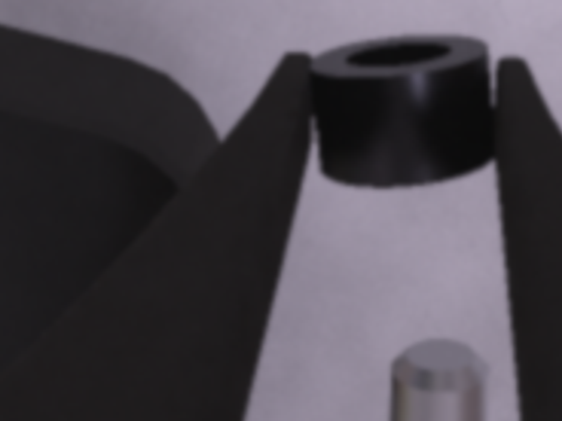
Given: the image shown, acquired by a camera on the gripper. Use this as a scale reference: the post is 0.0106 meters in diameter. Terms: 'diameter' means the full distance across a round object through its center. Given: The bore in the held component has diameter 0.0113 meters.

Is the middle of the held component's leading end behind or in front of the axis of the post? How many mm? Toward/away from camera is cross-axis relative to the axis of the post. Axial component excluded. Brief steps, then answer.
Leading end at (408, 162), post at (440, 354)
Gap along the axis ≈ 20.5 mm
Pushed straight on, it lands at (405, 339)
Its miss has a component of 14.3 px away from the viewer
Scale that way ≈ 4.34 px/mm
Offset = 14.3 / 4.34 = 3.3 mm
So: 3.3 mm behind
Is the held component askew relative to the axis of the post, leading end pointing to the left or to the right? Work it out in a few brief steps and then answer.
Leading end at (408, 162)
10 mm back along its center line: (399, 70)
If it were straight, that would be at (410, 72)
The difference has a component of 11.3 px to the left
At about 9.62 px/mm, that's 11.3 / 9.62 = 1.2 mm
Its back end leans asin(1.2 / 10) = 7° that way, so its leading end points to the right
So: right
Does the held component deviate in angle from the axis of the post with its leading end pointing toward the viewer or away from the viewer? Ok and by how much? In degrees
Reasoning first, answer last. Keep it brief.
If it were straight, the held component would be seen about 69° from end-on
It's seen about 74° from end-on
Its back end leans 74 - 69 = 5° away from the viewer, so its leading end points toward the viewer
So: 5° toward
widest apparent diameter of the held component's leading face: 179 px
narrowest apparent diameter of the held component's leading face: 49 px
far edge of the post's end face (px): (440, 338)
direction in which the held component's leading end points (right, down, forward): [0.10, 0.98, 0.17]
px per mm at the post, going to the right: 9.4
